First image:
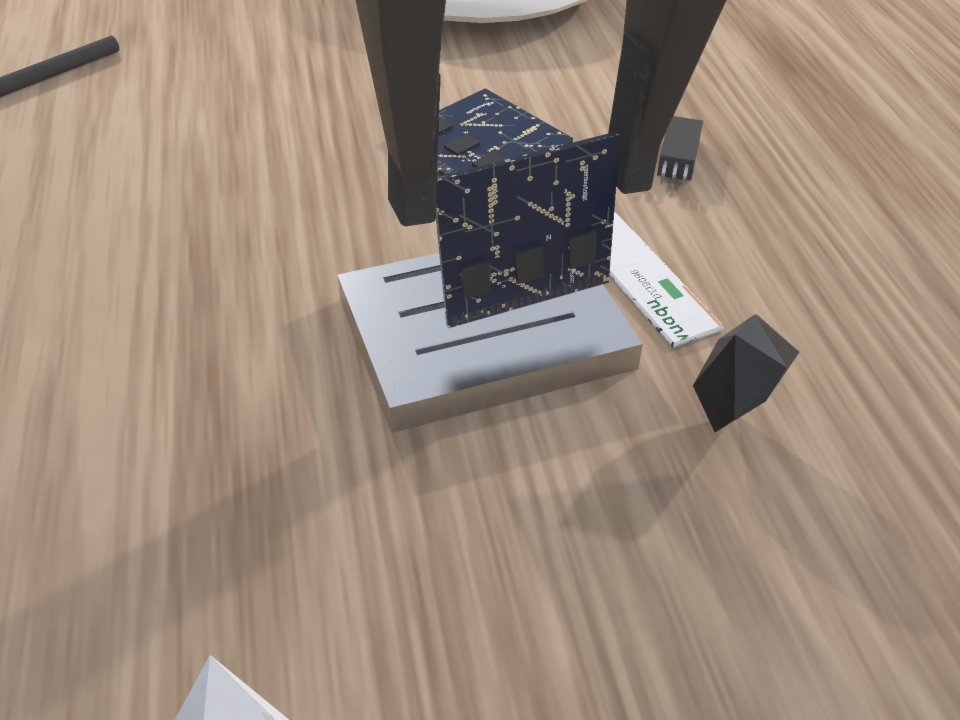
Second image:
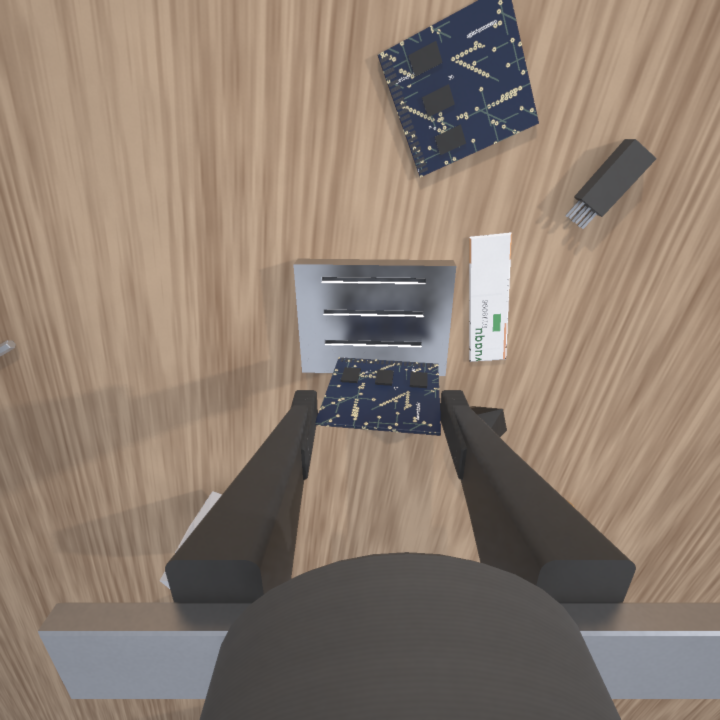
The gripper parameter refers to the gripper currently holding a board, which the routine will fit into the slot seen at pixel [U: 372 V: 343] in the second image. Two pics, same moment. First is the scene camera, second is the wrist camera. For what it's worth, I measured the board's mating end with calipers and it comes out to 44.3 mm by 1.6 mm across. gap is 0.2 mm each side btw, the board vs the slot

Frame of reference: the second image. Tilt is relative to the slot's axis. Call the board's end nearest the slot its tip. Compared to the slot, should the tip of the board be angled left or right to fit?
Left.

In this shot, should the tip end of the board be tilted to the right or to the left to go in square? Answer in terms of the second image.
It should be tilted to the left.

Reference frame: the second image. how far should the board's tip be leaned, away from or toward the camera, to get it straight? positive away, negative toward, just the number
+3°

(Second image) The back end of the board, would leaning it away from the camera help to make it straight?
No

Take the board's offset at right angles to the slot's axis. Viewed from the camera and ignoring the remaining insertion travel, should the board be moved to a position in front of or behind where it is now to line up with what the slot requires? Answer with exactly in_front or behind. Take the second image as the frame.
in_front

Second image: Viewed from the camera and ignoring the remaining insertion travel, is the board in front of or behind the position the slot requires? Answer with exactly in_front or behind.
behind

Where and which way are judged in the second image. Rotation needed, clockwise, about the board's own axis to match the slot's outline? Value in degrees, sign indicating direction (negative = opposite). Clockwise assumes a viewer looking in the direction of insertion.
0

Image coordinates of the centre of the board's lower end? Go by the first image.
[528, 303]

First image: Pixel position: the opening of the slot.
[496, 332]

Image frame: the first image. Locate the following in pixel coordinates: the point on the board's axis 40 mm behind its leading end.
[527, 181]

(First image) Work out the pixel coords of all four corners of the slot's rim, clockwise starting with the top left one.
[415, 349], [572, 311], [575, 316], [417, 354]

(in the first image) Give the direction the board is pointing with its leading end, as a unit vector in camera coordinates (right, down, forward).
[0.04, 0.66, 0.75]

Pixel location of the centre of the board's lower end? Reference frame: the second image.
[387, 361]

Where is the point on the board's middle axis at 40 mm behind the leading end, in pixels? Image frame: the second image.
[378, 416]

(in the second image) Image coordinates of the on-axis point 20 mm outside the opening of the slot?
[370, 363]

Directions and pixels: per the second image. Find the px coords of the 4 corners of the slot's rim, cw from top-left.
[324, 340], [421, 342], [420, 346], [325, 344]

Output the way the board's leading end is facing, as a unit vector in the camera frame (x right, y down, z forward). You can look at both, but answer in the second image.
[0.14, -0.50, 0.86]

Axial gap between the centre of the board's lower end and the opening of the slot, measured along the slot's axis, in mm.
11.3 mm

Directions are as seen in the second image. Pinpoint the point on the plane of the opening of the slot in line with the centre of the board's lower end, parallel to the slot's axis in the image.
[388, 350]

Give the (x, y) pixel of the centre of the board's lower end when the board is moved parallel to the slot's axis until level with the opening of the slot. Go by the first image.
[526, 335]
